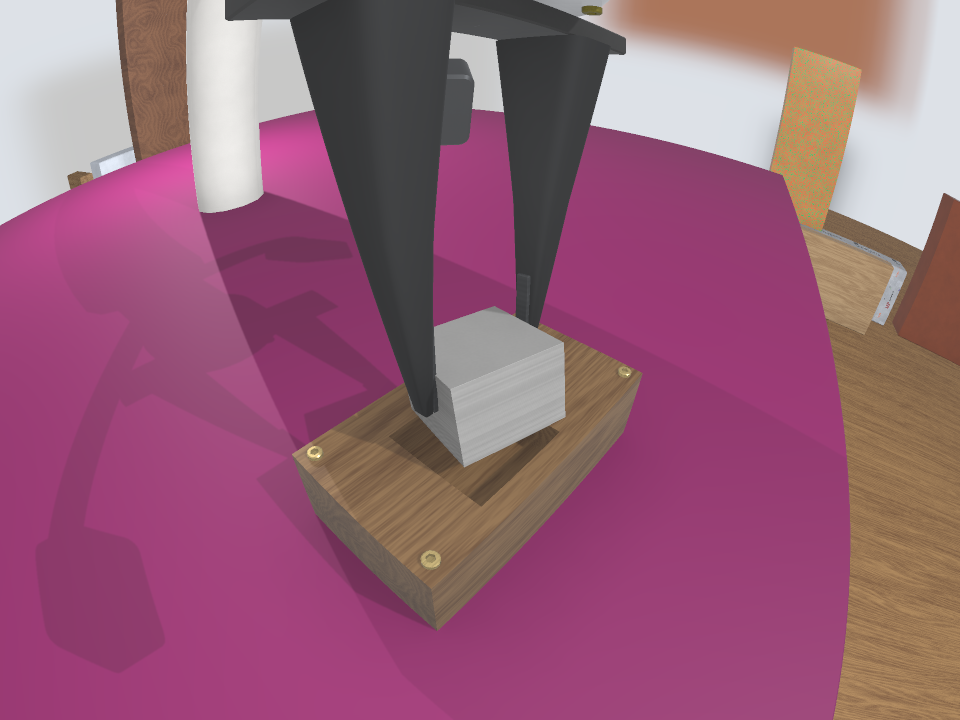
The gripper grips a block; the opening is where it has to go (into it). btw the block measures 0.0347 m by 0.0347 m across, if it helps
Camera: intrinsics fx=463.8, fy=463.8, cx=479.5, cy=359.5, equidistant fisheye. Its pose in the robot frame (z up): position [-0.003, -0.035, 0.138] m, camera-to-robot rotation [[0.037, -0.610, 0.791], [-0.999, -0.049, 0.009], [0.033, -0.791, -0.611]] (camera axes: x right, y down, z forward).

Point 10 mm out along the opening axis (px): (476, 411)
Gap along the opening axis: 5.5 mm

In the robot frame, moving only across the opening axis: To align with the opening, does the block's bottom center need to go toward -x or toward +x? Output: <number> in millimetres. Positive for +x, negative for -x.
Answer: -4.1
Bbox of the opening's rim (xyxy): [388, 379, 559, 506]

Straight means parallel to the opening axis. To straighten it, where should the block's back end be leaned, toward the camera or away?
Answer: It should be leaned toward the camera.

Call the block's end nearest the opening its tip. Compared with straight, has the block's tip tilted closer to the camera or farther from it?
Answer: Closer to the camera.

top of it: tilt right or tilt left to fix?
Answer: right

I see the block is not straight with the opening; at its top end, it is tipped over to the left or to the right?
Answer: It is tipped to the left.

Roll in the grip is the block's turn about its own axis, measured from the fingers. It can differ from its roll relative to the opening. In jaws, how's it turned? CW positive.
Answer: +18°

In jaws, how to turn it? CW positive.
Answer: -18°

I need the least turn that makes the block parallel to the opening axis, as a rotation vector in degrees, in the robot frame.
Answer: [9, -8, 0]
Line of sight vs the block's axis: 54 degrees
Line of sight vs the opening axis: 43 degrees
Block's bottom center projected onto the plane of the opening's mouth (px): (484, 425)
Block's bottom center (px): (485, 413)

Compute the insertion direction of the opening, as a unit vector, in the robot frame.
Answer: [0.00, 0.00, -1.00]
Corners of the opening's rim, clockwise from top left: (388, 436), (470, 379), (559, 431), (481, 506)
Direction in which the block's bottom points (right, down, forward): [0.11, 0.87, 0.49]

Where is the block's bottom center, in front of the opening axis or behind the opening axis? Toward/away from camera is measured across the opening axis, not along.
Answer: Behind

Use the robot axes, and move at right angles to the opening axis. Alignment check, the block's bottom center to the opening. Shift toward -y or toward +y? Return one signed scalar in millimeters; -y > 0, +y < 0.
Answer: -2.8
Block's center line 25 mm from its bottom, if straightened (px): (488, 347)

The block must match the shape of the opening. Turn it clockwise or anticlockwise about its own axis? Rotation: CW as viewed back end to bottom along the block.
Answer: Anticlockwise

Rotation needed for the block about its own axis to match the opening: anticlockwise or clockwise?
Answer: Anticlockwise
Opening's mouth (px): (475, 435)
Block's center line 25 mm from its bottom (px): (476, 341)
